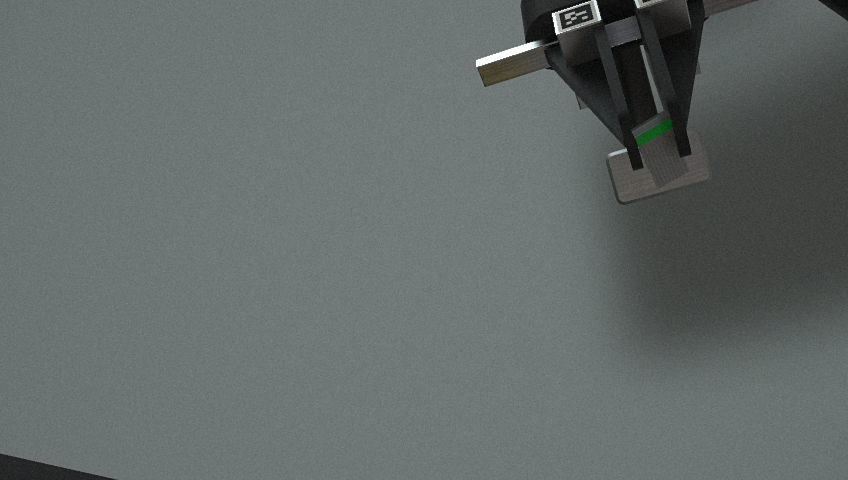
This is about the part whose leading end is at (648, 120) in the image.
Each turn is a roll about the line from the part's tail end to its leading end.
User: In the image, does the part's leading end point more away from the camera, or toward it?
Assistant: Toward
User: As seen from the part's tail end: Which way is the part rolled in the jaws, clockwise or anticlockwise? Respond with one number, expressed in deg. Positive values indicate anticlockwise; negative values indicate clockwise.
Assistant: -14.1
